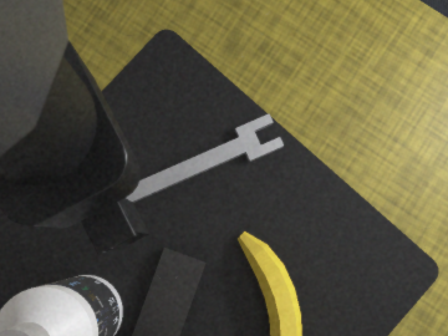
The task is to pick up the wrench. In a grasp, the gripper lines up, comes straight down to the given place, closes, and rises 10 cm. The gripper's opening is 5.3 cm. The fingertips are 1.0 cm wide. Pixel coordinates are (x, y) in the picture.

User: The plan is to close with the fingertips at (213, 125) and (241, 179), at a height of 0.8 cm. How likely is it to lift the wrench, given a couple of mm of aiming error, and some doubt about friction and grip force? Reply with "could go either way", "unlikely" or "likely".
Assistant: could go either way
